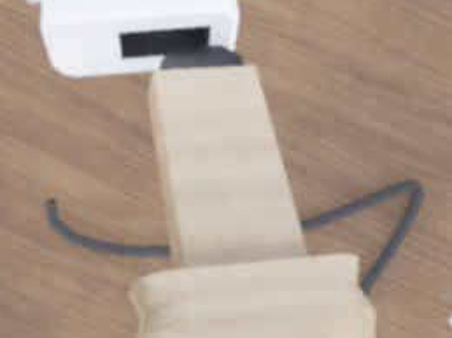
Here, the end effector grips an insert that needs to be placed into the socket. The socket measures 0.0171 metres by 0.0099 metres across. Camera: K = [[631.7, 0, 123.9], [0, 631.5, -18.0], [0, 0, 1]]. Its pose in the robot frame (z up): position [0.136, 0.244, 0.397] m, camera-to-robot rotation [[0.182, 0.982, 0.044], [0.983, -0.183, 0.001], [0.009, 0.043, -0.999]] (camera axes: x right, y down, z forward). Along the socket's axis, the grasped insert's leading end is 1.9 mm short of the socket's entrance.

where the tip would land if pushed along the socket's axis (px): (193,44)

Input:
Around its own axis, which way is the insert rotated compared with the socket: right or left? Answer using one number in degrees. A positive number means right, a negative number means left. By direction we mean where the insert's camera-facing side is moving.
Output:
9

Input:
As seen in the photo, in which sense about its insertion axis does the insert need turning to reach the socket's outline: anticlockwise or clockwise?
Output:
anticlockwise
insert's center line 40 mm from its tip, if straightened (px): (225,282)

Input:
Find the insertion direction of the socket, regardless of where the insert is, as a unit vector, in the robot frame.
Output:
[-0.77, 0.10, -0.63]

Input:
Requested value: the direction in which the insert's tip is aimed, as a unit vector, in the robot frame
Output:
[-0.76, 0.03, -0.65]

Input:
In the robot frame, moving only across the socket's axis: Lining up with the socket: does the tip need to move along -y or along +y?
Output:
-y

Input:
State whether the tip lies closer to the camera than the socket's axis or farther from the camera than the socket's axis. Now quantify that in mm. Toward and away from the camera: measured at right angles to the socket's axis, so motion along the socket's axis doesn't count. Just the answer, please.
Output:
farther, 1.7 mm
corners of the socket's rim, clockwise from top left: (117,32), (211,25), (208,52), (121,59)

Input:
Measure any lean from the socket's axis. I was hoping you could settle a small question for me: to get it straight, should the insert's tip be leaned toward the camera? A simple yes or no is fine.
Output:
Yes

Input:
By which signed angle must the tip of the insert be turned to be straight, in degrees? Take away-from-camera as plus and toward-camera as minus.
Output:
-2°

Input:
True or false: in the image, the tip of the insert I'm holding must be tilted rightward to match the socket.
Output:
True

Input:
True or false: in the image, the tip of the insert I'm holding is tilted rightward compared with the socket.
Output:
False
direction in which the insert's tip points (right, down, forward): [-0.11, -0.78, 0.62]

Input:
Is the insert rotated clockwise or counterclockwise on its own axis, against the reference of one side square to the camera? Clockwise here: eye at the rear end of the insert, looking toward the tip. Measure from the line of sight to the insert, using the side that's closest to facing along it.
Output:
clockwise
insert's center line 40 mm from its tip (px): (242,278)
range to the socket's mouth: 12.0 cm
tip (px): (194,53)
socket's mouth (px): (164,43)
